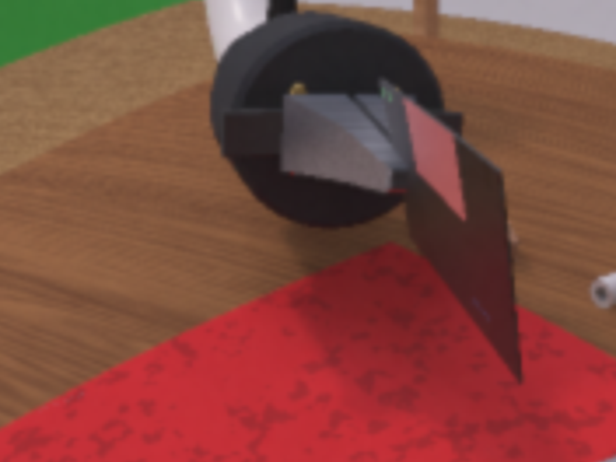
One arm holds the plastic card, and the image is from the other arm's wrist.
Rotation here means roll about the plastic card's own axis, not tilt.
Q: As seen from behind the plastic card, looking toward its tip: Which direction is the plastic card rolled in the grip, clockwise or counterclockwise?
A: Clockwise
